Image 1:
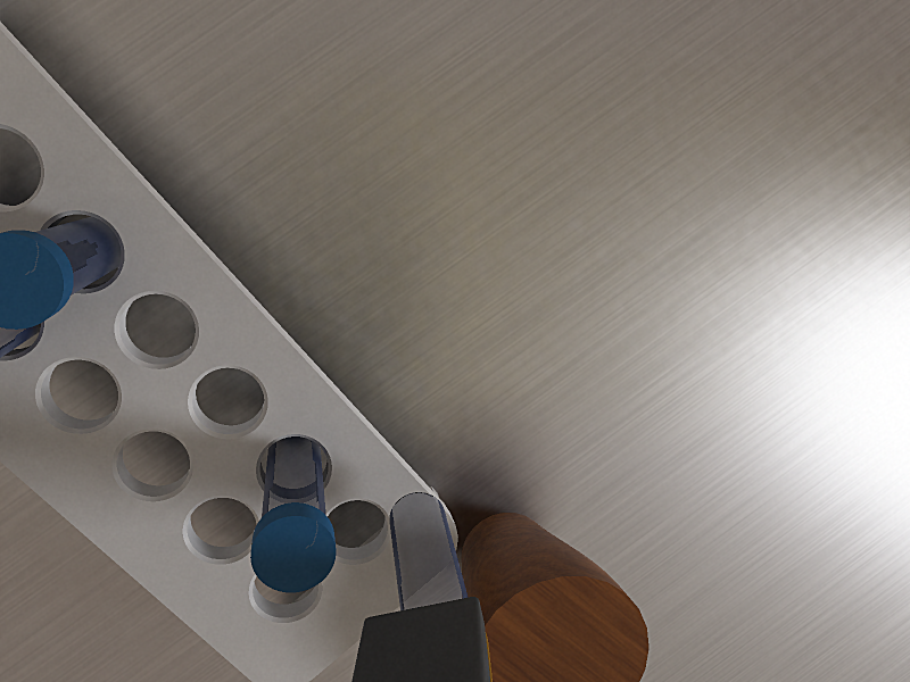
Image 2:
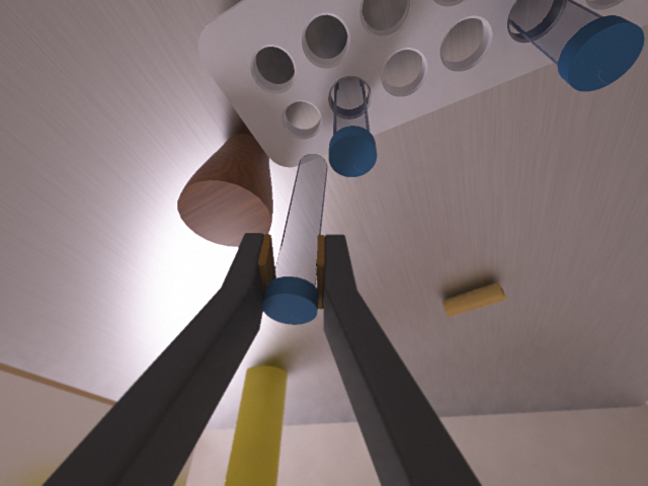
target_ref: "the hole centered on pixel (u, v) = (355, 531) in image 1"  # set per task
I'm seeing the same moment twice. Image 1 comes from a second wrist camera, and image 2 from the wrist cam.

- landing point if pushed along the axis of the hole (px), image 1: [410, 495]
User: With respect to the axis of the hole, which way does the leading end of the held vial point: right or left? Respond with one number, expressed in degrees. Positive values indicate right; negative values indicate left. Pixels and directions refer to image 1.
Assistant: 4
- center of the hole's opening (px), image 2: [301, 120]
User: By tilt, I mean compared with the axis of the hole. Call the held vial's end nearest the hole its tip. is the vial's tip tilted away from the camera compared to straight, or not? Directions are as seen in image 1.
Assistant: no
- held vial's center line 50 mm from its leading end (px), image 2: [300, 241]
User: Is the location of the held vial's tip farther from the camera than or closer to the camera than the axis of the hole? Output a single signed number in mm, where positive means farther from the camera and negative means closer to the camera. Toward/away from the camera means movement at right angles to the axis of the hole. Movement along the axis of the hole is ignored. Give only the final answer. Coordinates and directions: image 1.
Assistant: -5.7
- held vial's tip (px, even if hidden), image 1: [417, 515]
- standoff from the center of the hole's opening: 11.8 mm
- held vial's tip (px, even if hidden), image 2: [313, 165]
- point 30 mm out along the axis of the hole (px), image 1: [365, 594]
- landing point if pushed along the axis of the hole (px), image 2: [314, 151]
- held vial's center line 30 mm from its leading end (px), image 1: [430, 585]
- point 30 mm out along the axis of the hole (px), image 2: [295, 159]
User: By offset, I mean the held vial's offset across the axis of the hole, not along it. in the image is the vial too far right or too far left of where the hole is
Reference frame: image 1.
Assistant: too far right
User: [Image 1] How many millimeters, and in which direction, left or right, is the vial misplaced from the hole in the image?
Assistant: 15.6 mm, right
